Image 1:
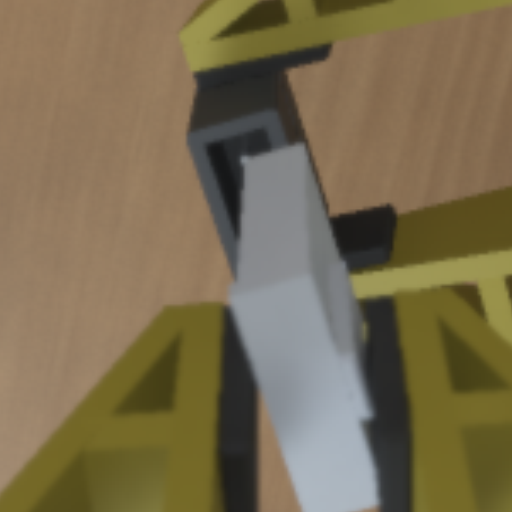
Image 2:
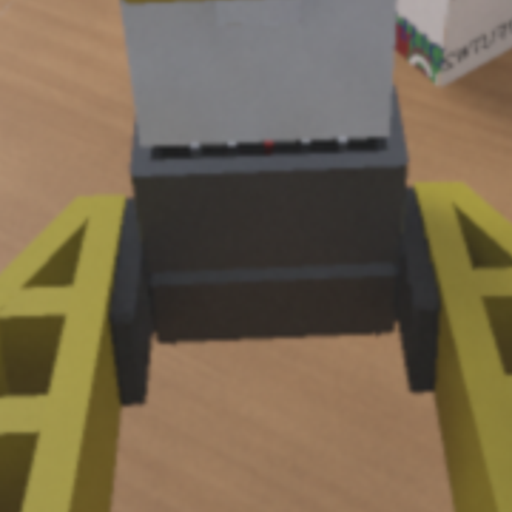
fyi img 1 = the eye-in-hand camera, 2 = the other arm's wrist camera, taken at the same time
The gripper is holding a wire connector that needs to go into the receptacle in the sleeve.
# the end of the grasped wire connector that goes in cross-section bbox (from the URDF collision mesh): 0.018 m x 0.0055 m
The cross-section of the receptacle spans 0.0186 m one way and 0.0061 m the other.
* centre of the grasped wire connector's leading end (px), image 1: [302, 236]
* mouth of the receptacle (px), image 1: [263, 221]
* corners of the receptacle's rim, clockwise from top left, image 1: [203, 144], [265, 126], [320, 295], [261, 312]
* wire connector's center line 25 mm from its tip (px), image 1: [308, 383]
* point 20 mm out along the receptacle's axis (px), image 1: [260, 325]
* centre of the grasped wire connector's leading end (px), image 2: [264, 116]
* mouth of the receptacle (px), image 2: [268, 127]
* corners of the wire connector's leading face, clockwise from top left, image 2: [145, 95], [380, 85], [388, 139], [140, 149]
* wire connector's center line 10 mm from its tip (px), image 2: [260, 14]
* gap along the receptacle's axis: 5 mm
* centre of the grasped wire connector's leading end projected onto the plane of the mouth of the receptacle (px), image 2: [266, 163]
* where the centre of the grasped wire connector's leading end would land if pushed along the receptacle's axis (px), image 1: [301, 213]
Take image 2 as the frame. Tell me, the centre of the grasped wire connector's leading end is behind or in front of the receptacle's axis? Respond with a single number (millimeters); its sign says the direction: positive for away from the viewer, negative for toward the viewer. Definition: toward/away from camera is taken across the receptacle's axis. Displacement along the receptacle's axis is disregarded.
-4
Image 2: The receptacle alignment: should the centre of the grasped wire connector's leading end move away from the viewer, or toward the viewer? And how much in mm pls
away, 4 mm
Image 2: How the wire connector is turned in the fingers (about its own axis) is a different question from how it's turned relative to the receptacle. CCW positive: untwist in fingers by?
-14°
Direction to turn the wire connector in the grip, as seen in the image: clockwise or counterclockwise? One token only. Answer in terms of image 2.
clockwise
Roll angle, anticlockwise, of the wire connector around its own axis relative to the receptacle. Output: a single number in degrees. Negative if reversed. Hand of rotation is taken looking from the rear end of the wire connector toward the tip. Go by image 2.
0
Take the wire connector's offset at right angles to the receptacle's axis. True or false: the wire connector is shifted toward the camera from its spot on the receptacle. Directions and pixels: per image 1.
True
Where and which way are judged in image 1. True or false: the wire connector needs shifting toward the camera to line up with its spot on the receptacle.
False
